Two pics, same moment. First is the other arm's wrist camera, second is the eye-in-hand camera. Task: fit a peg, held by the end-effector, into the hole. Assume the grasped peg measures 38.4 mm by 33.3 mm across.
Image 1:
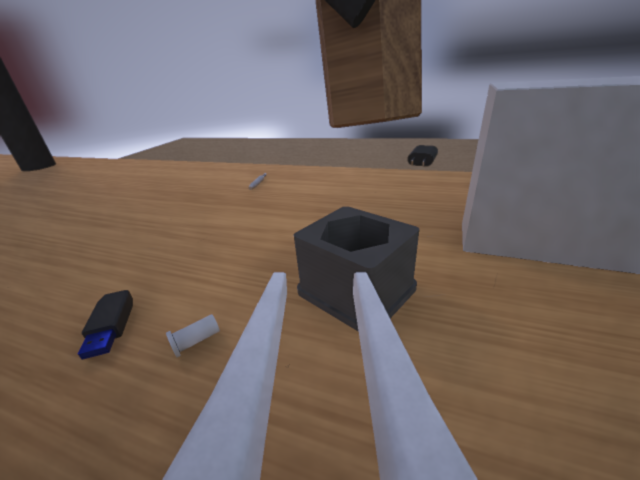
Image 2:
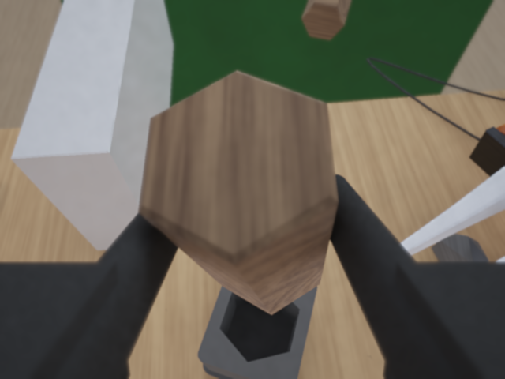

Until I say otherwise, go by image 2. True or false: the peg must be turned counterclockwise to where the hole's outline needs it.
False
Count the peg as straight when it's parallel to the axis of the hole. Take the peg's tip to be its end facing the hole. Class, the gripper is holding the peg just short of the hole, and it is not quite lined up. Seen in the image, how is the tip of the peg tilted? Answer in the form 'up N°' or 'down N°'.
up 7°
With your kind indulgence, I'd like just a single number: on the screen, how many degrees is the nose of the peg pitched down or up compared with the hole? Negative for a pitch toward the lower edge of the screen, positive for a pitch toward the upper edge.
+7°
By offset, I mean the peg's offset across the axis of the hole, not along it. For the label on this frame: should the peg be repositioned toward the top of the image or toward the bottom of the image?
Bottom
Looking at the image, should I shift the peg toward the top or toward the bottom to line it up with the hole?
Shift it toward the bottom of the image.
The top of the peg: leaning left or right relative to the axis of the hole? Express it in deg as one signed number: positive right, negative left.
-7
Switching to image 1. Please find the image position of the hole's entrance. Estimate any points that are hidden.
(355, 231)
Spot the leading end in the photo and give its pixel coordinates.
(372, 122)
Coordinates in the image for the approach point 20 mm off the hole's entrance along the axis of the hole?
(355, 195)
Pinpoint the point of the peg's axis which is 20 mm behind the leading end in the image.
(369, 66)
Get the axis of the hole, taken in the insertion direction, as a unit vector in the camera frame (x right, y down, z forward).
[0.07, 0.86, 0.51]
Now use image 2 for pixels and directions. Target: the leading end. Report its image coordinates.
(270, 258)
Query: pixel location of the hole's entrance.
(260, 318)
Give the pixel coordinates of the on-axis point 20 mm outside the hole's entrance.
(260, 308)
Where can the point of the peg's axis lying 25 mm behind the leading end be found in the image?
(263, 238)
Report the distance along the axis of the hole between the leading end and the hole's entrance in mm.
53.7 mm
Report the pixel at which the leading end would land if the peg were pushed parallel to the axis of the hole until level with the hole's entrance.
(266, 299)
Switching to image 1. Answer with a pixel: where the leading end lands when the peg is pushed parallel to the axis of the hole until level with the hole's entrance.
(370, 237)
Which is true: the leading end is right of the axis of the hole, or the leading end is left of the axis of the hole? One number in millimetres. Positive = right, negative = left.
7.4
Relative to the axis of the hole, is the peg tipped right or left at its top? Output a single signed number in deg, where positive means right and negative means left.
-5
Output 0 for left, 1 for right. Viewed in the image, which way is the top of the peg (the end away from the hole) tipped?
0
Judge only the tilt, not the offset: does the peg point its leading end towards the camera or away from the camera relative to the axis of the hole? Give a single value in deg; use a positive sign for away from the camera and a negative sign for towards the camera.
-9
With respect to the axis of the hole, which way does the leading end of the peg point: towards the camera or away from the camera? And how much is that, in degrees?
9° towards
